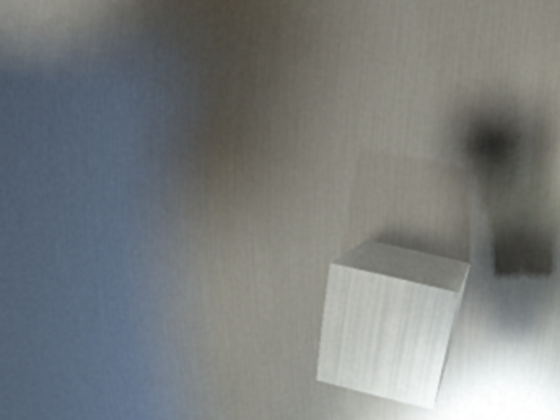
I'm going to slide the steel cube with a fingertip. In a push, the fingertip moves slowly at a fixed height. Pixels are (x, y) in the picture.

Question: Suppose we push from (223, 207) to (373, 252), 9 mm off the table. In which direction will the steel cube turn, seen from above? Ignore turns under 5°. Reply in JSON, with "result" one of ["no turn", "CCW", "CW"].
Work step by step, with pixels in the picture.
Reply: In the picture, it goes mostly right.
The center of mass is at (396, 318). Projected to the push's height, it's at (400, 311).
The push's line passes above the center of mass.
Pushing right, above the center of mass, turns it clockwise.
Answer: {"result": "CW"}
